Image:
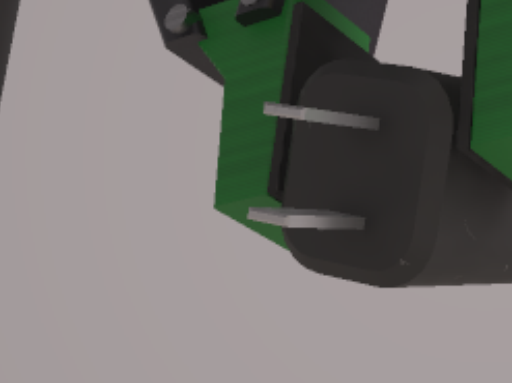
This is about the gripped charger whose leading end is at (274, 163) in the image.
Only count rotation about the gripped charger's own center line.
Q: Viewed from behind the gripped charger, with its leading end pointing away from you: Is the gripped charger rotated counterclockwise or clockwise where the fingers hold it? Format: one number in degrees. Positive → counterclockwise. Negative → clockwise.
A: 19
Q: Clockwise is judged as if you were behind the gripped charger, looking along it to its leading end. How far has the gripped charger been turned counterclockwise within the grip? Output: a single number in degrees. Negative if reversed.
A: 19
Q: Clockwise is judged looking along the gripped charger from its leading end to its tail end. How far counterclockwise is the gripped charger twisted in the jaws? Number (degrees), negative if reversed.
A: -19
